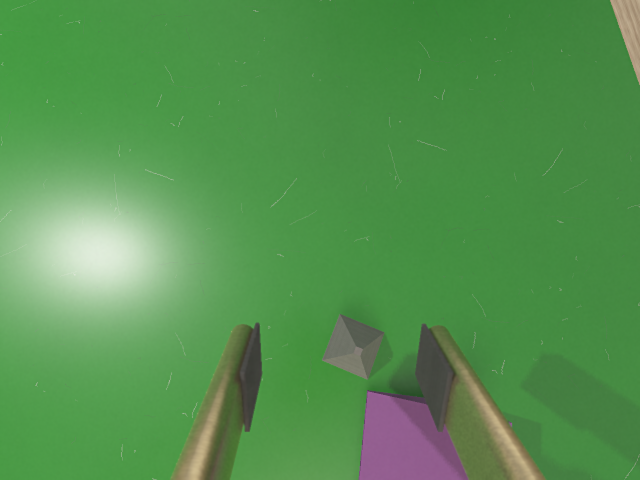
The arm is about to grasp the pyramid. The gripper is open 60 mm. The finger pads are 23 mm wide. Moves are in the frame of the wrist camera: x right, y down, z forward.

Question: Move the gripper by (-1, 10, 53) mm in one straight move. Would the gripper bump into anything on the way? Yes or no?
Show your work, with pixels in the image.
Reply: Path of the gripper's tip: (339, 349) to (332, 335)
Height above the table: 77 mm to 23 mm
Nothing is in the way.
Answer: No
